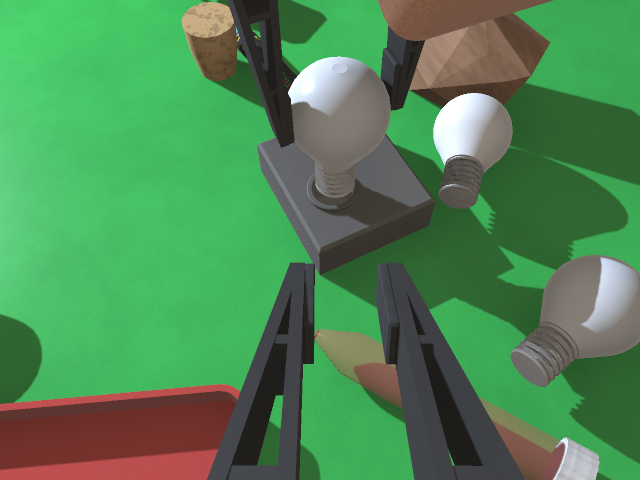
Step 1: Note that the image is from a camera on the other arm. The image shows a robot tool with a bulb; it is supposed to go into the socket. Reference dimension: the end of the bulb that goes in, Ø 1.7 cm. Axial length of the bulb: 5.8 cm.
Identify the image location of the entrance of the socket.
x=332, y=187
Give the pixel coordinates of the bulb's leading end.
x=334, y=183
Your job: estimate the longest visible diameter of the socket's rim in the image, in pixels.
42
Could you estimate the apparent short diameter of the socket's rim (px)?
34
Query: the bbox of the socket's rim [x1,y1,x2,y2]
[311, 170, 353, 205]
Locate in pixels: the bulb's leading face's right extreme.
x=353, y=184
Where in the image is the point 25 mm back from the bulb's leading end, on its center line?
x=336, y=139
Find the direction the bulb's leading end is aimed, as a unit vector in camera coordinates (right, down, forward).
[-0.01, 0.60, 0.80]
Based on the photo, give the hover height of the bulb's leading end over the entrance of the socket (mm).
3
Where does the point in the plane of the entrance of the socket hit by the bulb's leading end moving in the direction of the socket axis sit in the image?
x=334, y=187
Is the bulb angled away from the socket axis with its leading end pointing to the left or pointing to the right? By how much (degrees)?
1 degree left
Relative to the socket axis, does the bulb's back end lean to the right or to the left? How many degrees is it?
1 degree right
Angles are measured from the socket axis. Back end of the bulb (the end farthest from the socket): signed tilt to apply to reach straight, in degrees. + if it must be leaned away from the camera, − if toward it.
-6°
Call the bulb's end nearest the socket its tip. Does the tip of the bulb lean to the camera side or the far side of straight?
It leans to the camera side, by 6°.
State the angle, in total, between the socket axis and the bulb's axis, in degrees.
6
